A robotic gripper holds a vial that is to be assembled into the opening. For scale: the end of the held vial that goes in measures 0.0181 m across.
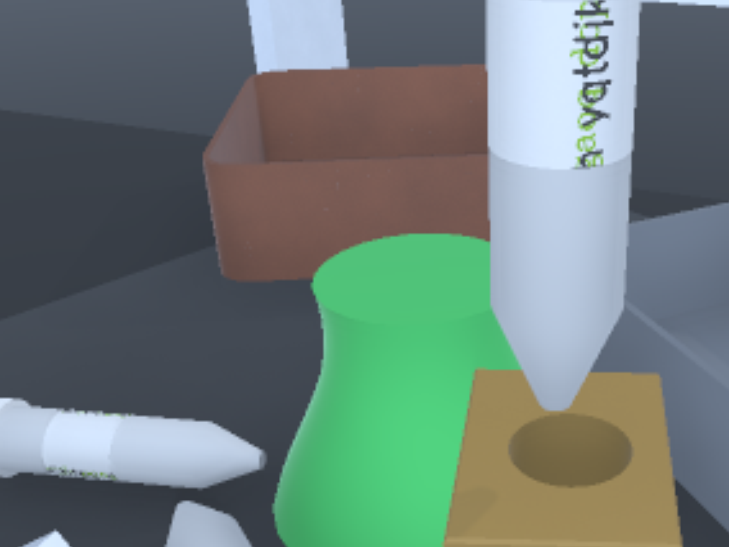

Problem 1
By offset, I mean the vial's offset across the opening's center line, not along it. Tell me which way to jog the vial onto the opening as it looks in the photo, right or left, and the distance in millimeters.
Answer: Right, 2.4 millimeters
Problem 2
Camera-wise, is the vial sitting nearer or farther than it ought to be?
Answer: nearer
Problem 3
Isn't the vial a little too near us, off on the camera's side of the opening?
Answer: Yes
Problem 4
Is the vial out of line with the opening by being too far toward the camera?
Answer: Yes
